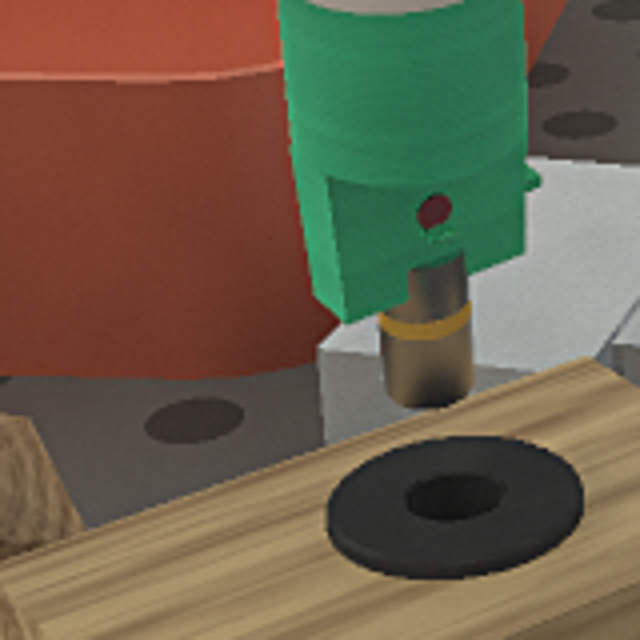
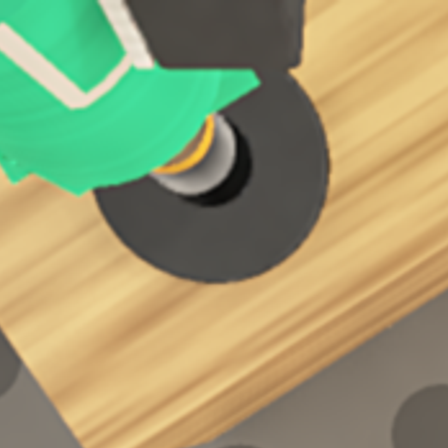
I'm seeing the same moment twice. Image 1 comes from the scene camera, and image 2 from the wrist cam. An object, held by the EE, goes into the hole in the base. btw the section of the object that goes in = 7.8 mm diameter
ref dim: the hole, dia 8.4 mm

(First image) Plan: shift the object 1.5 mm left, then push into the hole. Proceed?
No. That move goes the wrong way. Tilt the object's back end 9.4° farther from the camera, pivoting on its tip. Move the object 1.5 mm right. Then slide it straight in.
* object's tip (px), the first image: (429, 384)
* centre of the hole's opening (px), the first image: (455, 494)
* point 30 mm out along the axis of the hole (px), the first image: (432, 174)
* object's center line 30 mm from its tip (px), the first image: (406, 79)
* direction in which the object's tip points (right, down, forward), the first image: [0.00, 0.89, 0.46]
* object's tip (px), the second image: (190, 149)
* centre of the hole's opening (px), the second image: (205, 160)
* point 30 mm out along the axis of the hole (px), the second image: (102, 123)
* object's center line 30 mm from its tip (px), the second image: (69, 33)
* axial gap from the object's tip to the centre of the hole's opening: 10.8 mm
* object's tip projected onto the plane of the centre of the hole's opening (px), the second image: (221, 160)
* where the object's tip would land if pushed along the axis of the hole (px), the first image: (438, 495)
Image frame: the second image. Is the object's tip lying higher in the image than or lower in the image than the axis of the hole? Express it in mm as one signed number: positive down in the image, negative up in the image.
0.0
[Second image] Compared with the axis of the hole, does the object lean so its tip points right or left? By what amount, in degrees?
right, 0.4°
